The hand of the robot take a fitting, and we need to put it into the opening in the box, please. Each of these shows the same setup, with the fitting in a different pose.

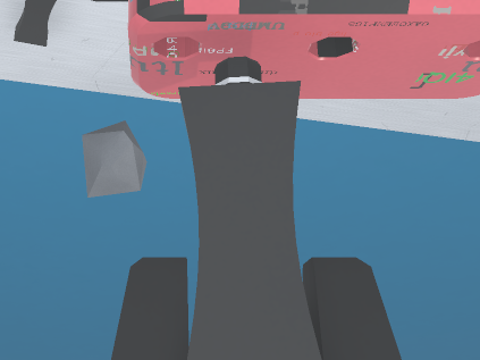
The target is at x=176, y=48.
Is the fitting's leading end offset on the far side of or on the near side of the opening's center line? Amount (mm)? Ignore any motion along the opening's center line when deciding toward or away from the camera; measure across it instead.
Near side, 2.2 mm
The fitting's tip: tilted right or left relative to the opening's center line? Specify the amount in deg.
0°
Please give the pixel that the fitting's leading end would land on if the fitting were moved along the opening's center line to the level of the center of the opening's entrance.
x=236, y=39
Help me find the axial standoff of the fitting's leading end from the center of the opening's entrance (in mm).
4.5 mm

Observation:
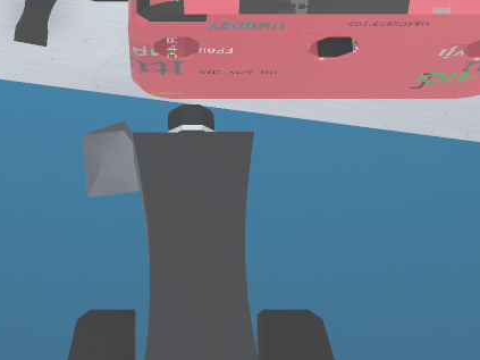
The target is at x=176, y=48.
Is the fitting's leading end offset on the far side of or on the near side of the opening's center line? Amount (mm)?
Near side, 0.4 mm
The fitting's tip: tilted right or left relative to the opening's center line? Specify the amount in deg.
Left, 1°
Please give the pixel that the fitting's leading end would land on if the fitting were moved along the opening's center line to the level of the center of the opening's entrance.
x=188, y=47
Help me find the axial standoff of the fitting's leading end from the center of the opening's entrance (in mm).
10.8 mm

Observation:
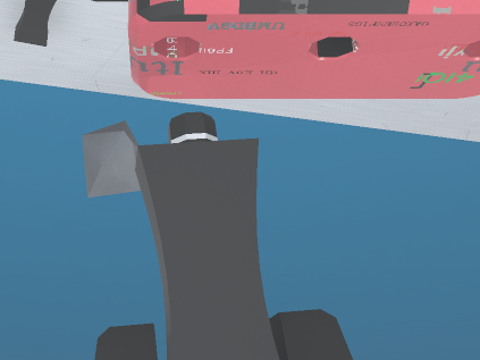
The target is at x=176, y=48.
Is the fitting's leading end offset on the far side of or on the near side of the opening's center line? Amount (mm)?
Near side, 0.4 mm
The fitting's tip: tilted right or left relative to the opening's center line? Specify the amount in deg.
Left, 5°
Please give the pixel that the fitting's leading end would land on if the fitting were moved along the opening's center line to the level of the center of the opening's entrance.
x=188, y=47
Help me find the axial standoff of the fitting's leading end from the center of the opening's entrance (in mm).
11.9 mm

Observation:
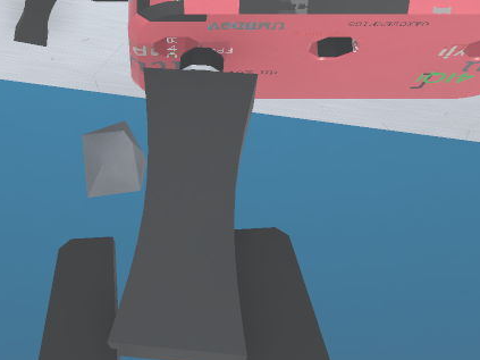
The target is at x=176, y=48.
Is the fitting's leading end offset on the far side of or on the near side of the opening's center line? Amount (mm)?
Far side, 2.1 mm
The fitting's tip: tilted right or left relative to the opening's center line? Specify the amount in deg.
Right, 6°
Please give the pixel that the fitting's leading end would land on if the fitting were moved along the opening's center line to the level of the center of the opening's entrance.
x=202, y=54
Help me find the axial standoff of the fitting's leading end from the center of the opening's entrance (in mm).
0.6 mm
